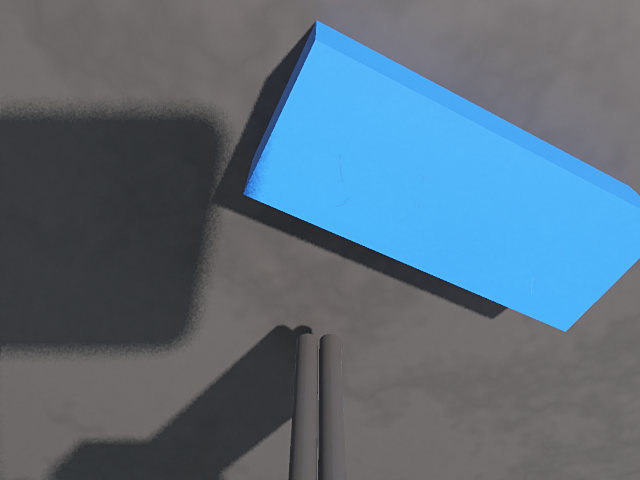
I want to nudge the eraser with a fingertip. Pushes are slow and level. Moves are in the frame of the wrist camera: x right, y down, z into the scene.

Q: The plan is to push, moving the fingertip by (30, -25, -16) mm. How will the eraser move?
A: It slides, and turns counterclockwise by about 35° (seen from above).
